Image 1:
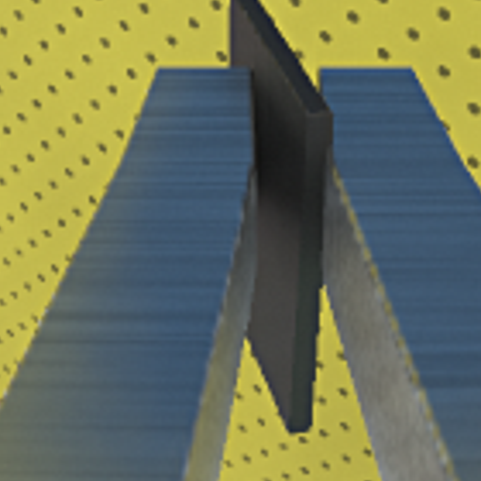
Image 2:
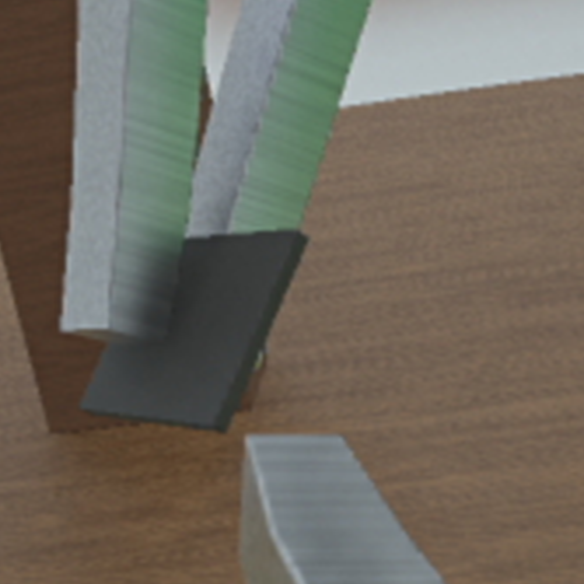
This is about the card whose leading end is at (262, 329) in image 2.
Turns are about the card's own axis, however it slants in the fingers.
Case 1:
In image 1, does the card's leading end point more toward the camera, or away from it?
away
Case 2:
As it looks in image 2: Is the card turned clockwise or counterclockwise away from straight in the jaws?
clockwise
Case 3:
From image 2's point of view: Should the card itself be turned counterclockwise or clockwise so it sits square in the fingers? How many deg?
14° counterclockwise
